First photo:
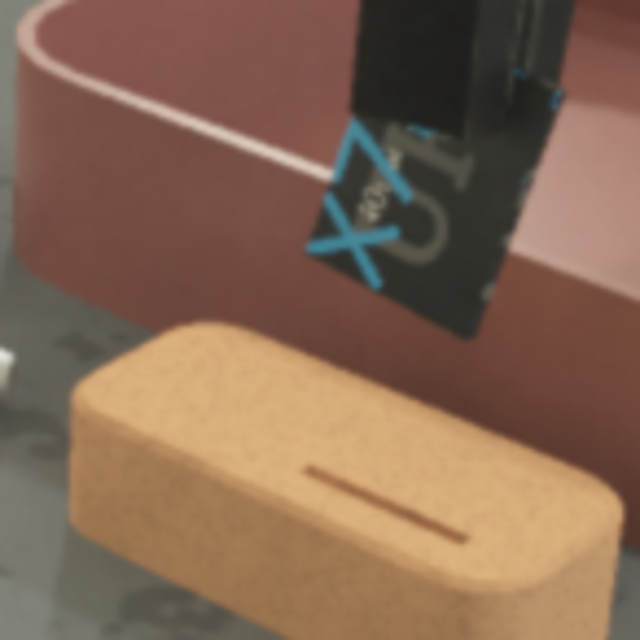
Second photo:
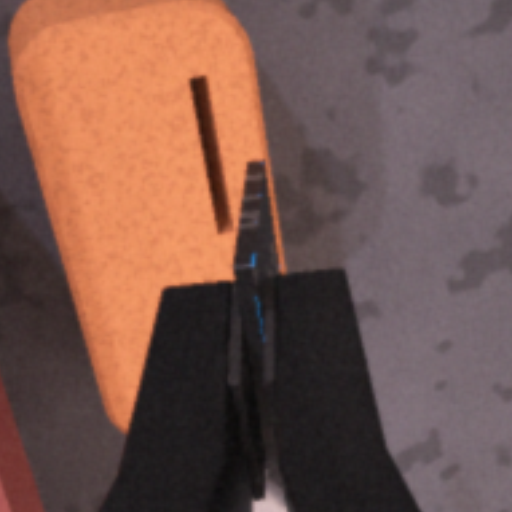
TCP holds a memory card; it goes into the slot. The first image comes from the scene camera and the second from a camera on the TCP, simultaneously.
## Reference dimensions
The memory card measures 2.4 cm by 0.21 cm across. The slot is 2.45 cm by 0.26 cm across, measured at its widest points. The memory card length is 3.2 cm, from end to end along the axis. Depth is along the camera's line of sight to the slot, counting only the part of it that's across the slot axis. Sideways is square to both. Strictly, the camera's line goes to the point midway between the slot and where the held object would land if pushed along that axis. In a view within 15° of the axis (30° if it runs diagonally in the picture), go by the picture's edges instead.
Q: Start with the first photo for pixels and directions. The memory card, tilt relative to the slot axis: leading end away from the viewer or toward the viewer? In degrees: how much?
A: toward, 8°
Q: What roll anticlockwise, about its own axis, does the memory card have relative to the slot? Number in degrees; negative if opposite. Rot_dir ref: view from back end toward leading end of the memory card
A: -1
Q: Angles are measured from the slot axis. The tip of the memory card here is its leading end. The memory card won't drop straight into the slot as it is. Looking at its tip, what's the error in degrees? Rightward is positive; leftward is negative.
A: -13°
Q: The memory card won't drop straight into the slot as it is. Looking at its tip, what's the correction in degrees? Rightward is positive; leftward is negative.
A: +13°
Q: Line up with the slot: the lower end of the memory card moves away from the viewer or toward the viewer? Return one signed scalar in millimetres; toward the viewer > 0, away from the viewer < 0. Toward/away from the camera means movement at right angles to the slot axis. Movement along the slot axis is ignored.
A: -0.6
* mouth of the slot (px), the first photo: (383, 503)
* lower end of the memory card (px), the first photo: (388, 296)
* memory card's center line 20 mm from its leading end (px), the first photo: (442, 144)
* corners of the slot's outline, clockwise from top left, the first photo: (296, 471), (309, 463), (473, 537), (460, 545)
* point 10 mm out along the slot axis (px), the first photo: (389, 434)
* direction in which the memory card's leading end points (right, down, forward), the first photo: [-0.24, 0.89, 0.38]
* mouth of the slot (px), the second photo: (212, 158)
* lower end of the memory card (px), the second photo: (269, 253)
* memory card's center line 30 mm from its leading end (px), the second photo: (261, 368)
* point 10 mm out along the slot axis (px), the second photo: (226, 186)
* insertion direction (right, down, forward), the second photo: [-0.30, -0.54, 0.79]
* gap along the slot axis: 29.4 mm
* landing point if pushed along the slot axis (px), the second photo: (222, 163)
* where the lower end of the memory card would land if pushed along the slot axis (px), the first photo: (369, 504)
